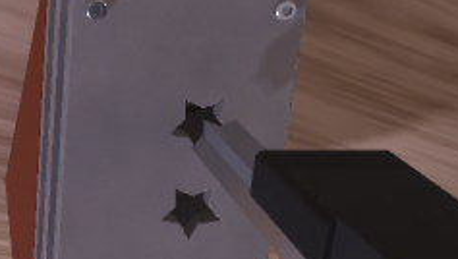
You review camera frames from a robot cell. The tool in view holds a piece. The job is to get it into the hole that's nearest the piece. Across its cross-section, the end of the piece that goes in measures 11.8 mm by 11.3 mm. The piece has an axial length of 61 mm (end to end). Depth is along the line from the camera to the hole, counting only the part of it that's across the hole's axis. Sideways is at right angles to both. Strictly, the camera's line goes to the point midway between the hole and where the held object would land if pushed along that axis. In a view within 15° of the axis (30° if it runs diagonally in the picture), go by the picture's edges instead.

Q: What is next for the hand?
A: It's lined up and straight, so guide it straight in.
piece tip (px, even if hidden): (216, 138)
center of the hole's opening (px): (202, 124)
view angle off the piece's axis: 35°
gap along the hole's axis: 7.3 mm
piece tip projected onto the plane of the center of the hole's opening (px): (203, 124)
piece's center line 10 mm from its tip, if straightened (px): (235, 159)
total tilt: 0°
